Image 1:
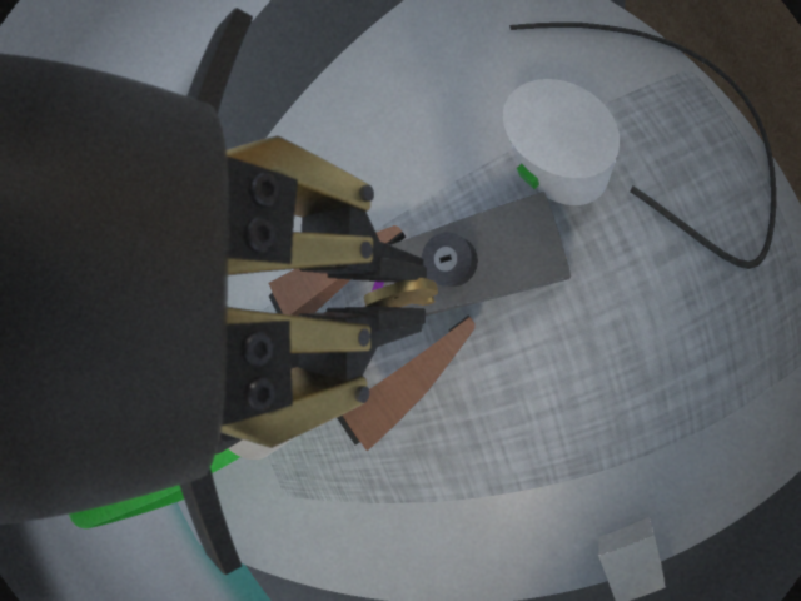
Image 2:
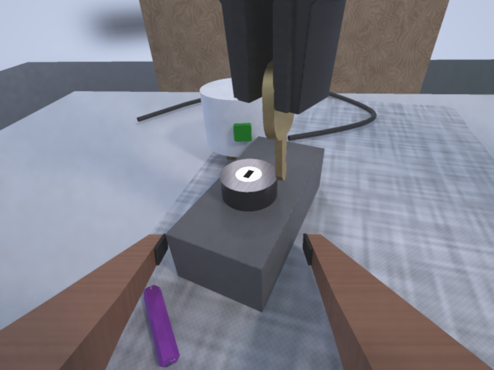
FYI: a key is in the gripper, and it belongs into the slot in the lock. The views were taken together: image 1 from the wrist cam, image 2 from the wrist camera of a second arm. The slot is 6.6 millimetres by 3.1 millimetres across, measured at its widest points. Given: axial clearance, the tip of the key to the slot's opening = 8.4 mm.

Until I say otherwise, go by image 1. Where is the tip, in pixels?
x=430, y=301

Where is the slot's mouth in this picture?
x=445, y=258

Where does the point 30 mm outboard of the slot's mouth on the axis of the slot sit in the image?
x=418, y=250

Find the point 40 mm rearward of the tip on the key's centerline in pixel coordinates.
x=391, y=293

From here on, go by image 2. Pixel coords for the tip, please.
x=281, y=179

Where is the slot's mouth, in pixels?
x=248, y=174

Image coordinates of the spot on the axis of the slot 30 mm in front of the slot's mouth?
x=245, y=113

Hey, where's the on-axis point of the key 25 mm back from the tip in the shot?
x=280, y=118

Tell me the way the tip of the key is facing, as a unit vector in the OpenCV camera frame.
[0.06, 0.86, 0.50]

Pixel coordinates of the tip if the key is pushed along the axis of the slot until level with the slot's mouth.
x=280, y=195

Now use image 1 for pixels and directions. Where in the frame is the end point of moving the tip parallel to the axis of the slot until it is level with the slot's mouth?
x=437, y=300

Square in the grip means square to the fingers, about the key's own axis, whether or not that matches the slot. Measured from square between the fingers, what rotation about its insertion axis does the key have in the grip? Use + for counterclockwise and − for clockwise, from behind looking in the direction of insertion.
18°

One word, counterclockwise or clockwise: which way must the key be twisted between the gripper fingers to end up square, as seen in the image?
clockwise

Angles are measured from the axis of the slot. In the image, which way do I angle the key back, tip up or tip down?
Tip up

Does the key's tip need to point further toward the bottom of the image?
No

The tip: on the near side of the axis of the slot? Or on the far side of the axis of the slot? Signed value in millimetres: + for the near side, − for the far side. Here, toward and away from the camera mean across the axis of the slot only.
-1.3

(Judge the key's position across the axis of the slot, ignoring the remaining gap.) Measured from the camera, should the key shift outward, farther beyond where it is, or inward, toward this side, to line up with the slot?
Inward

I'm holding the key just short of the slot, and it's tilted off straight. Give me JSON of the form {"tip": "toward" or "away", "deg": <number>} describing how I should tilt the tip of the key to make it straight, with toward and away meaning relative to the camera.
{"tip": "toward", "deg": 3}

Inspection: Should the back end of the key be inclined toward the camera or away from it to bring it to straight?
The back end should be inclined 3° away from the camera.

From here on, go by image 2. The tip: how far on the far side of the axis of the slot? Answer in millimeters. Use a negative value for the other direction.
-16.1

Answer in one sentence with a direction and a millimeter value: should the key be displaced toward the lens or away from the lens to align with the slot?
It should be displaced 16.1 mm away from the lens.
